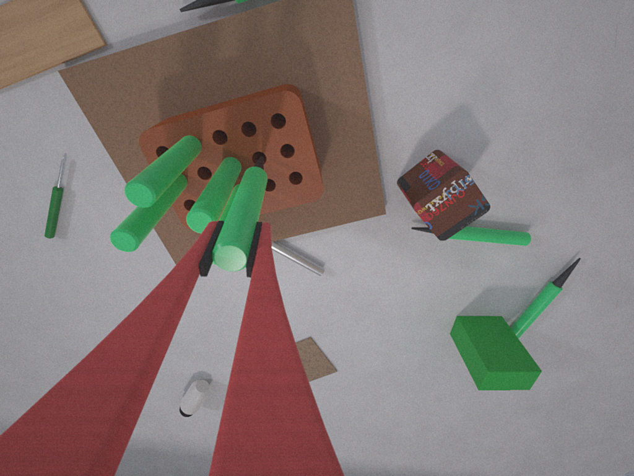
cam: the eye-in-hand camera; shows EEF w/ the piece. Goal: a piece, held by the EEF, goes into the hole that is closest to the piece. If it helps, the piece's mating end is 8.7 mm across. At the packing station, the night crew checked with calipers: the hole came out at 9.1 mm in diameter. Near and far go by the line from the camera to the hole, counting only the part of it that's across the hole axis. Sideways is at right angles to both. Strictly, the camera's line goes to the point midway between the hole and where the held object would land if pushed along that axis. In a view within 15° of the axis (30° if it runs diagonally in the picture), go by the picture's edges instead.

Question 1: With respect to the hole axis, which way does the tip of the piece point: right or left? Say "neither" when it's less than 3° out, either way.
neither
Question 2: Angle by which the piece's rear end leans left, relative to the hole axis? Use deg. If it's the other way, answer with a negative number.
0
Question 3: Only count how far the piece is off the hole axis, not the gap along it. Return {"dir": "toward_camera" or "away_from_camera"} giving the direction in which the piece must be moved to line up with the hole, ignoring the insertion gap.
{"dir": "away_from_camera"}
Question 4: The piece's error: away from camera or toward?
Toward the camera.
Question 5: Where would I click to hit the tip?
[262, 157]
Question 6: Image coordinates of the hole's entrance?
[259, 158]
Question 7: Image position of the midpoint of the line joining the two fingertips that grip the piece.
[240, 226]
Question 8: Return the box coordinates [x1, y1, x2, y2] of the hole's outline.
[252, 151, 266, 165]
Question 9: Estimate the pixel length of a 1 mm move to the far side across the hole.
1.5
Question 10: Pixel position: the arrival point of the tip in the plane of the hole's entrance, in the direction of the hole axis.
[262, 156]
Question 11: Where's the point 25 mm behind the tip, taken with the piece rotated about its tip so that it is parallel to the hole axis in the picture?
[257, 171]
